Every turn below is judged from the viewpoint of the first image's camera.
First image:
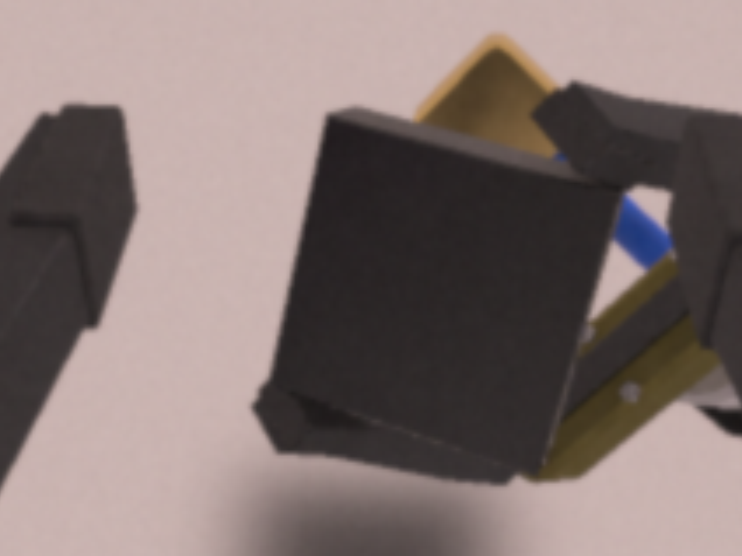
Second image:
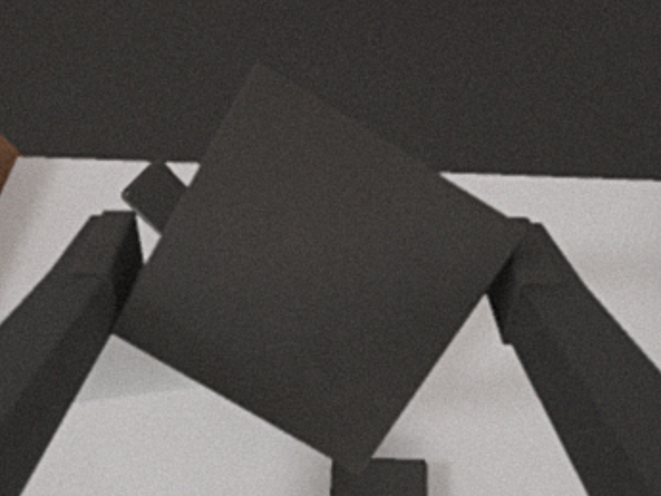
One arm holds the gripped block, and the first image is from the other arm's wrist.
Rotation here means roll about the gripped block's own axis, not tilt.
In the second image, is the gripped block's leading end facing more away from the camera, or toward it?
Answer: Away
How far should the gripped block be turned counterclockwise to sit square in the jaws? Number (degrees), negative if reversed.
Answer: -30
